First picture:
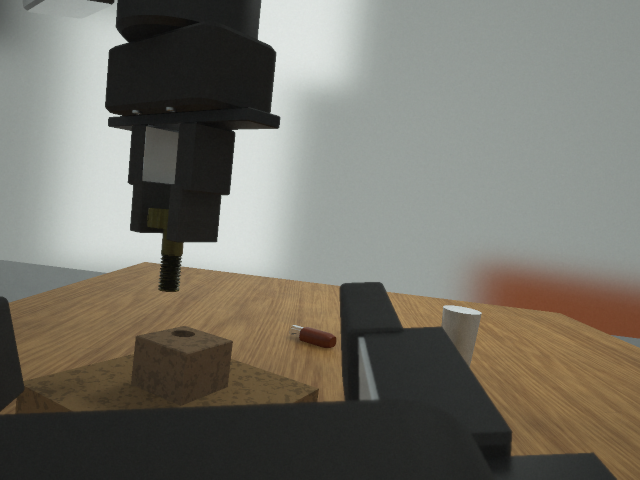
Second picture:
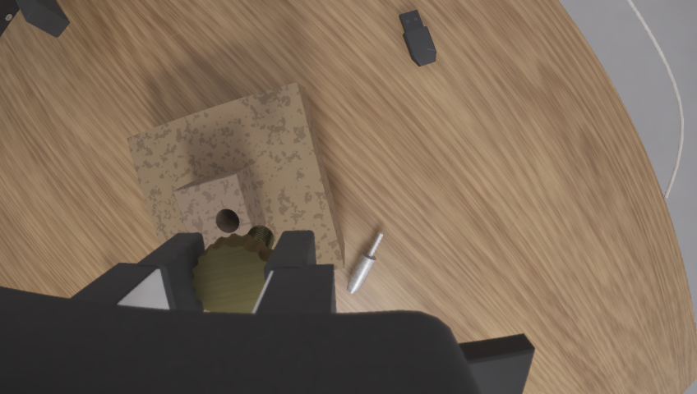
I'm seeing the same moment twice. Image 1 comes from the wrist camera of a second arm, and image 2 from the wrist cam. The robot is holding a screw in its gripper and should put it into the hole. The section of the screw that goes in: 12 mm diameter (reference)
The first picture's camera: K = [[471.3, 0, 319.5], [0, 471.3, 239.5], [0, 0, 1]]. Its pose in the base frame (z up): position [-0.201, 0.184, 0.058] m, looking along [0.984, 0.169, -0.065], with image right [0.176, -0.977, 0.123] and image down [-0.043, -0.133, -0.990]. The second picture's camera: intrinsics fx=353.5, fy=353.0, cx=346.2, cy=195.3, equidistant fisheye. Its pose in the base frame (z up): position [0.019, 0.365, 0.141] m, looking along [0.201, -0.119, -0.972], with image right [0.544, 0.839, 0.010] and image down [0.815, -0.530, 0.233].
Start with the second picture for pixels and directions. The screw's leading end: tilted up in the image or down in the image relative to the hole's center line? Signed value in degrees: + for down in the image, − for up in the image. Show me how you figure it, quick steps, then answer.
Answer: Leading end at (261, 237)
30 mm back along its center line: (245, 267)
If it were straight, that would be at (242, 267)
The difference has a component of 0.1 px down in the image
At about 2.62 px/mm, that's 0.1 / 2.62 = 0.0 mm
Its rear end leans asin(0.0 / 30) = 0° that way
Answer: 0
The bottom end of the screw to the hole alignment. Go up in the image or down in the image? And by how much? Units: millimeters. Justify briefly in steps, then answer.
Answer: Leading end at (261, 237), hole at (227, 221)
Gap along the axis ≈ 18.9 mm
Pushed straight in, it lands at (269, 224)
Its miss has a component of 2.5 px down in the image
Scale that way ≈ 1.99 px/mm
Offset = 2.5 / 1.99 = 1.3 mm
Answer: Up, 1.3 mm
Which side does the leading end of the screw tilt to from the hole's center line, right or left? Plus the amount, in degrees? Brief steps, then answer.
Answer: Leading end at (261, 237)
30 mm back along its center line: (245, 267)
If it were straight, that would be at (242, 267)
The difference has a component of 2.6 px right
At about 2.74 px/mm, that's 2.6 / 2.74 = 0.9 mm
Its rear end leans asin(0.9 / 30) = 2° that way, so its leading end points left
Answer: Left, 2 degrees
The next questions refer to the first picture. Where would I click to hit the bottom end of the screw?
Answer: (168, 290)
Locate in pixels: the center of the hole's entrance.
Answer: (183, 333)
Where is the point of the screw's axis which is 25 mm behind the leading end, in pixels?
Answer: (172, 245)
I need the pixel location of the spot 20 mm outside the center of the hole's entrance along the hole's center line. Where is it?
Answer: (187, 296)
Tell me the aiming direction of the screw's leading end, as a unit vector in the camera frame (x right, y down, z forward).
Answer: [-0.10, 0.99, 0.04]
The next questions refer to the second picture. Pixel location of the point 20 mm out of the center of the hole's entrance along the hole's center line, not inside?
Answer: (213, 234)
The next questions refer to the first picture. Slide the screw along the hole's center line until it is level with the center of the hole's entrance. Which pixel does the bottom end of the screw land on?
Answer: (165, 323)
